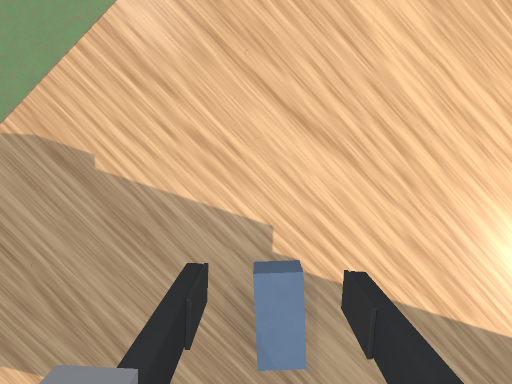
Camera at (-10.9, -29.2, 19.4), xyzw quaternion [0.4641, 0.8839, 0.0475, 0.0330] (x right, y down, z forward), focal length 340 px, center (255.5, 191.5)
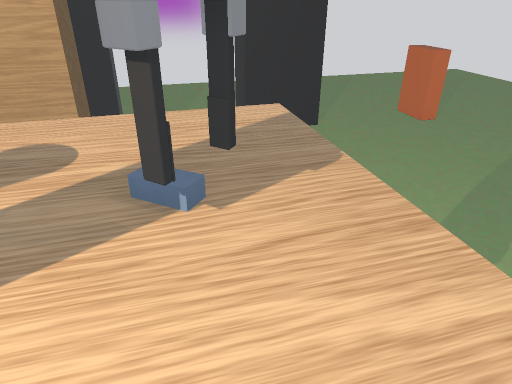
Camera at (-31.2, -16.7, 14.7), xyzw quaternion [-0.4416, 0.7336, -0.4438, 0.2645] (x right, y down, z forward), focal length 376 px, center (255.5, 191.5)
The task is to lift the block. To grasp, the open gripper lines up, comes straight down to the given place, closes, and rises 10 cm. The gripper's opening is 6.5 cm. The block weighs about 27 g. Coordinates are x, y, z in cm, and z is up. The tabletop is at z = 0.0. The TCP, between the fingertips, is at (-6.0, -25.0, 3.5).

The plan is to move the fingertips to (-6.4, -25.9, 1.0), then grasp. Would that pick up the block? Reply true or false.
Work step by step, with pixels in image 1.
Open fingertips: (204, 250) and (321, 256)
Their height above the table: 1.0 cm
Way in: clear.
The fingers overlap it by 1.0 cm from their tips.
They meet a corner or a slope.
That's too steep for friction to hold.
Answer: false

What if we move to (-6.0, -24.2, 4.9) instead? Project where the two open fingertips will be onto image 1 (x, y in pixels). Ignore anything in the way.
(218, 303) and (364, 311)

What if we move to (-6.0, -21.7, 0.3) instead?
(263, 292) and (375, 298)

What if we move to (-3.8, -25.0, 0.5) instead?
(194, 292) and (306, 298)
